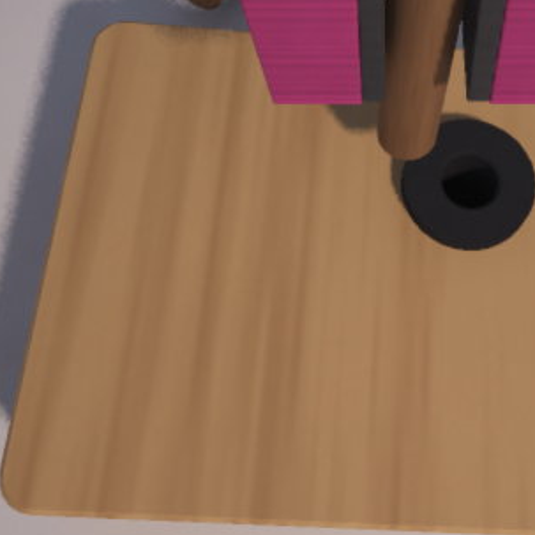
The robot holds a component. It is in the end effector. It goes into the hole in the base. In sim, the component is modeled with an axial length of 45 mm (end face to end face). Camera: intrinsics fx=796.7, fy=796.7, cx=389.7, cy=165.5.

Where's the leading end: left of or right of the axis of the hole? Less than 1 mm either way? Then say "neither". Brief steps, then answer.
Leading end at (406, 135), hole at (470, 179)
Gap along the axis ≈ 6.4 mm
Pushed straight in, it lands at (401, 155)
Its miss has a component of 73.0 px left
Scale that way ≈ 7.37 px/mm
Offset = 73.0 / 7.37 = 9.9 mm
Answer: Left
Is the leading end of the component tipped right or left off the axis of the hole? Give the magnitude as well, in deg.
Right, 3°
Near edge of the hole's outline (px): (461, 205)
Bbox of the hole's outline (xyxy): [441, 153, 498, 207]
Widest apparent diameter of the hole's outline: 58 px
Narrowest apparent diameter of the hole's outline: 53 px
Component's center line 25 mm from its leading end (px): (421, 22)
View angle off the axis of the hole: 24°
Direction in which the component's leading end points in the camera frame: [-0.04, 0.42, 0.91]
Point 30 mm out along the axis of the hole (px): (523, 71)
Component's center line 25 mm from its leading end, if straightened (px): (432, 31)
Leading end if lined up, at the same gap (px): (479, 161)
